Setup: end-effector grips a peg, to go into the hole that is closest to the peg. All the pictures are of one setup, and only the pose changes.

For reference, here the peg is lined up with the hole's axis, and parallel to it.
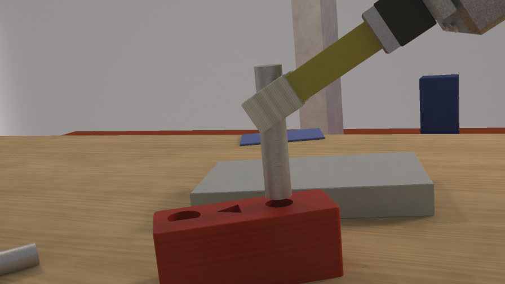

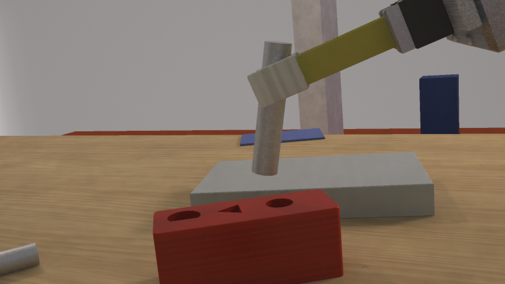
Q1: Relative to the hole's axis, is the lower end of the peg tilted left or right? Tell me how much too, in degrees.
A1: left, 11°
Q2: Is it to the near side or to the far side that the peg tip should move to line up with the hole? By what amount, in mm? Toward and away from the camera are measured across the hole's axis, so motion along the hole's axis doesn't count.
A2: near side, 6.0 mm
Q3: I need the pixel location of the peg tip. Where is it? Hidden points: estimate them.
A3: (264, 171)
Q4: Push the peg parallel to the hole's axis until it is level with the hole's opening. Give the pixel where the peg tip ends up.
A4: (267, 200)
